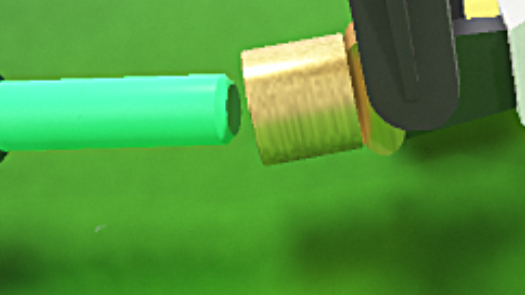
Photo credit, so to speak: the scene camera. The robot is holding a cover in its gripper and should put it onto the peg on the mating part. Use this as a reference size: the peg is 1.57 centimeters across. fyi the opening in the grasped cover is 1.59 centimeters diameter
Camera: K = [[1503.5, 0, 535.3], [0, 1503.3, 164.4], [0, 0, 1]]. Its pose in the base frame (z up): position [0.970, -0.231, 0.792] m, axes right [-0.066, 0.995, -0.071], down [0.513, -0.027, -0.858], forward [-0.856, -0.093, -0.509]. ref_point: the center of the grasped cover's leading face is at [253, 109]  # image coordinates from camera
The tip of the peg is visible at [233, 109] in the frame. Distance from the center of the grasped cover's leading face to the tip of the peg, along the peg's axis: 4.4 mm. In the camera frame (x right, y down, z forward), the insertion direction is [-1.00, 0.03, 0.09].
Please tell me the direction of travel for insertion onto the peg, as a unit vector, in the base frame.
[0.00, -1.00, 0.00]

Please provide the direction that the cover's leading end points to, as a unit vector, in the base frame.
[0.25, -0.97, -0.04]

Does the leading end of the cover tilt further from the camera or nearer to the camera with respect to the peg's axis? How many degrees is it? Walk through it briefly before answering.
If it were straight, the cover would be seen about 74° from end-on
It's seen about 86° from end-on
Its back end leans 86 - 74 = 12° further from the camera, so its leading end points nearer to the camera
Final answer: nearer, 12°

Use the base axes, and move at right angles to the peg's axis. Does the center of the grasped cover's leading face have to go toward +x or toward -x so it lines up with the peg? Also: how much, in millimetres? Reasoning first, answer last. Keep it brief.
Move toward the bottom of the picture ≈ -0.1 mm, along [0.47, 0.00, -0.88]
Move further from the camera ≈ 0.0 mm, along [-0.88, 0.00, -0.47]
x: -0.1 × 0.47 + 0.0 × -0.88 = 0.0 mm
Final answer: 0.0 mm

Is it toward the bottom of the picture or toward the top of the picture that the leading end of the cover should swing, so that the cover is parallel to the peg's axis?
up

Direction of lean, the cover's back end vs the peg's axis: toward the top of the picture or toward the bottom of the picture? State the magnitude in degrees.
up, 9°
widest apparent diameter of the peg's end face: 52 px
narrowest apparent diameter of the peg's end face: 15 px
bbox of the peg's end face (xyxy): [225, 83, 241, 135]
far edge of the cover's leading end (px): [257, 110]
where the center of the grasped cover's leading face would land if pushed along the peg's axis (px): [233, 109]
